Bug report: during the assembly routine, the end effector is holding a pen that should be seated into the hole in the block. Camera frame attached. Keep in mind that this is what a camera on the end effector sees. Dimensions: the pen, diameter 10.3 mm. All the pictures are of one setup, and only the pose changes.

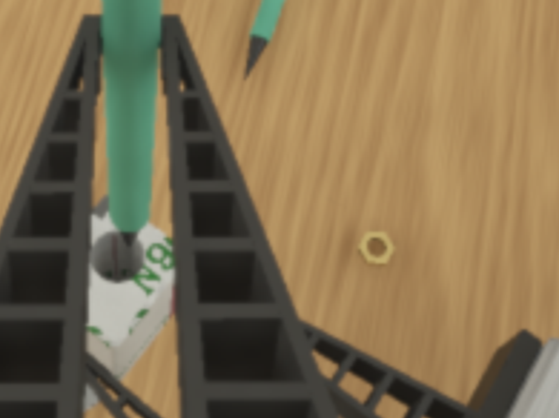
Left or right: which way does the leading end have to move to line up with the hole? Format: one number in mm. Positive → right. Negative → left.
-3.2
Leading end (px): (129, 246)
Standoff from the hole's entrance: 0.2 mm

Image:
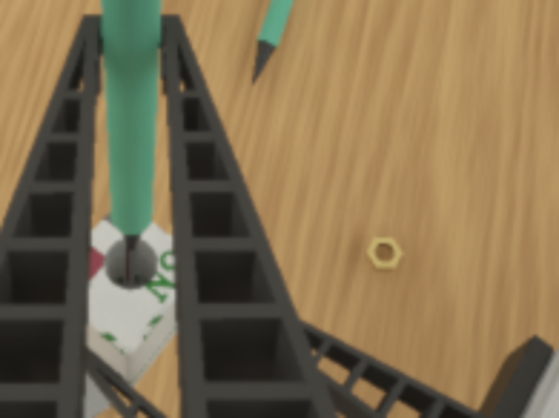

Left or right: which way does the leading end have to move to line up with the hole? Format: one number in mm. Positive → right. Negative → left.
-0.2
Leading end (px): (131, 249)
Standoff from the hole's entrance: 2.8 mm

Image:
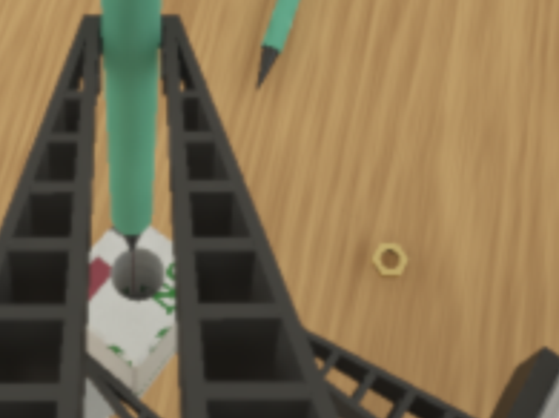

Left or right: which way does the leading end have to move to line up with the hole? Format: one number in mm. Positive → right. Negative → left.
1.7
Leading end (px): (131, 249)
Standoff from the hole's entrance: 2.6 mm

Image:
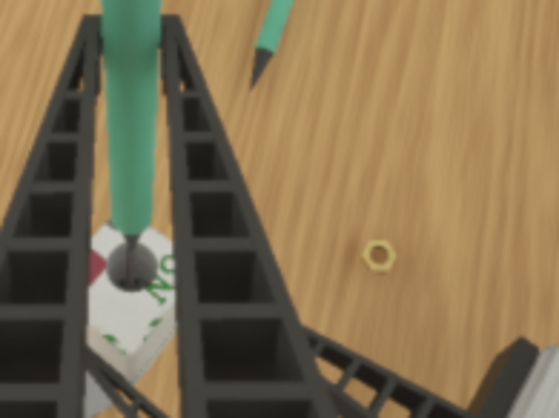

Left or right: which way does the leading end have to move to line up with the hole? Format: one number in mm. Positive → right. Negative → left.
0.0
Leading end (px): (131, 249)
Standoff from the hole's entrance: 11.9 mm

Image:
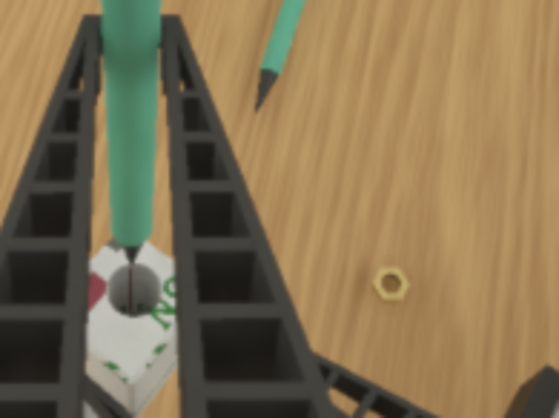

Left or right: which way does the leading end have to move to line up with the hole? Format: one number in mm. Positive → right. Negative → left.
0.7
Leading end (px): (131, 263)
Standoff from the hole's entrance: 2.9 mm

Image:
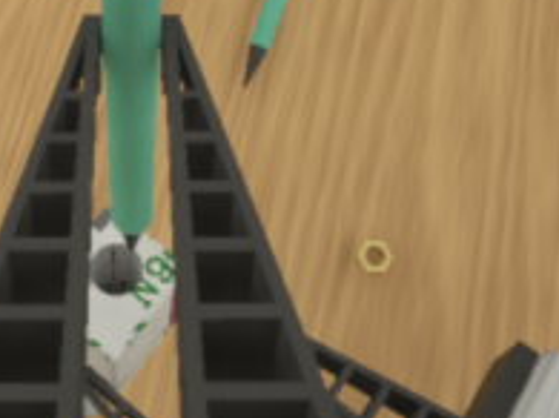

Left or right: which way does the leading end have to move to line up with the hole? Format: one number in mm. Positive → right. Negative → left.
-4.2
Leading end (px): (131, 249)
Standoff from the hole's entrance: 4.2 mm

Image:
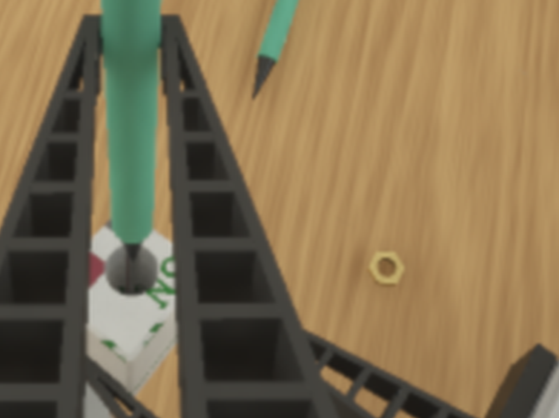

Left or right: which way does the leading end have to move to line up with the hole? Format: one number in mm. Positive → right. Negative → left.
-0.2
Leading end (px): (132, 259)
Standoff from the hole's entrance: 3.1 mm

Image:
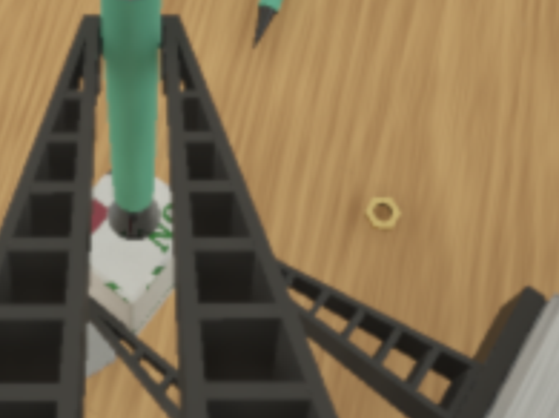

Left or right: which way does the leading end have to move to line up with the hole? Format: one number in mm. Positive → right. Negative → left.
0.1
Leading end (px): (134, 220)
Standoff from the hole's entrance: 0.2 mm
